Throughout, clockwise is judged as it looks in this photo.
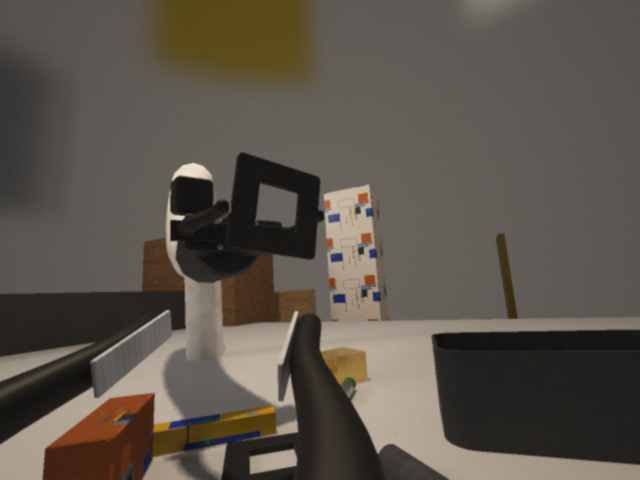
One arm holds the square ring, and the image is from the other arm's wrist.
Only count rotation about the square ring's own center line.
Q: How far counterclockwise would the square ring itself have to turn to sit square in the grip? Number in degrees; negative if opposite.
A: 7.9

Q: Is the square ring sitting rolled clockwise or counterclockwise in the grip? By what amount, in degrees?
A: 7.9 degrees clockwise
